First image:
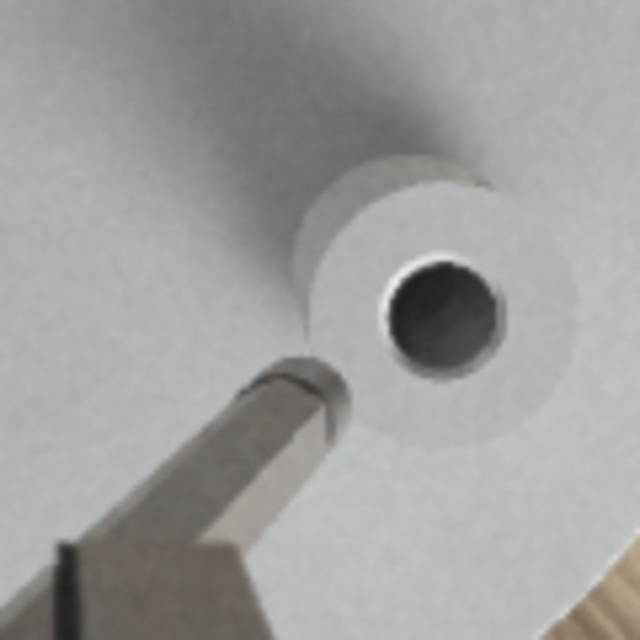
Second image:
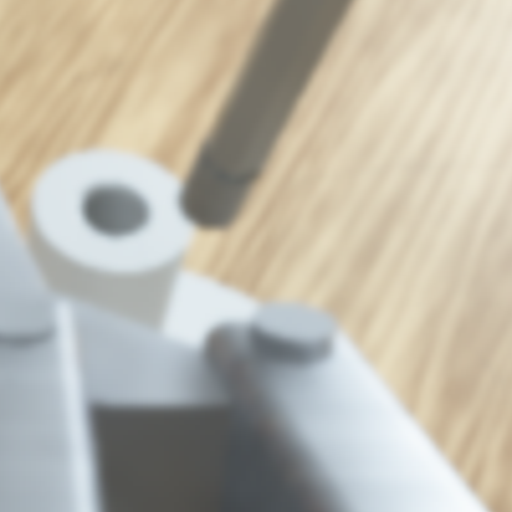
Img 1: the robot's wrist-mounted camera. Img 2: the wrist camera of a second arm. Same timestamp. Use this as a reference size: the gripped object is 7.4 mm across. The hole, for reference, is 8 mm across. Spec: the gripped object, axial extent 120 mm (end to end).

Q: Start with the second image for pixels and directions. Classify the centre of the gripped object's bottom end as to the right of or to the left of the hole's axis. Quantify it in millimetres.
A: right, 10.4 mm

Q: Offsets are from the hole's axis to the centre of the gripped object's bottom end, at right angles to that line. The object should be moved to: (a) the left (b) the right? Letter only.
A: a

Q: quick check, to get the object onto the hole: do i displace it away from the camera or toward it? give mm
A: away from the camera, 5.7 mm

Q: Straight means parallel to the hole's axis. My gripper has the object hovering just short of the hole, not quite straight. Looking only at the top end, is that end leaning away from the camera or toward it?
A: Toward the camera.

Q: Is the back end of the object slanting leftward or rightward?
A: It slants rightward.

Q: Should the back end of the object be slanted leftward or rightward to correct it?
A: It should be slanted leftward.

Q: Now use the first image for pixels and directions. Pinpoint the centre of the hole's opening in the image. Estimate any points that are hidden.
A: x=442, y=317

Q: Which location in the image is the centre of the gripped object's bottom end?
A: x=301, y=406

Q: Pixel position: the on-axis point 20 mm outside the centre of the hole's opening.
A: x=465, y=345

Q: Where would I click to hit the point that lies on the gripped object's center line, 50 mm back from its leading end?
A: x=187, y=524

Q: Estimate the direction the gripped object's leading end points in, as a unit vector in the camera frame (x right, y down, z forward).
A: [0.23, -0.19, 0.96]

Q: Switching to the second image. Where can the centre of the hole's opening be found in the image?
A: x=113, y=209

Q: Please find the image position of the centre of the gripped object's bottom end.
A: x=205, y=208

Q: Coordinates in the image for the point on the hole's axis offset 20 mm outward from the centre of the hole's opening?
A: x=140, y=94

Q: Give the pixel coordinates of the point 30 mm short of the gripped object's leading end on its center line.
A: x=285, y=51

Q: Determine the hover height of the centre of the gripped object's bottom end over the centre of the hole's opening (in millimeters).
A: 10.2 mm

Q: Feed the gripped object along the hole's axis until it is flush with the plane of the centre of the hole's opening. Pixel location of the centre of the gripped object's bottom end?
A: x=189, y=265

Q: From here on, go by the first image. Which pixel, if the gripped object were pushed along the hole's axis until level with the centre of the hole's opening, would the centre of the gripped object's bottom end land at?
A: x=297, y=389

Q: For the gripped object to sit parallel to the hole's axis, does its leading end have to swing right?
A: no

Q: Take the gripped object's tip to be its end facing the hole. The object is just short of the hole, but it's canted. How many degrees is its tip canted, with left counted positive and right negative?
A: -9°
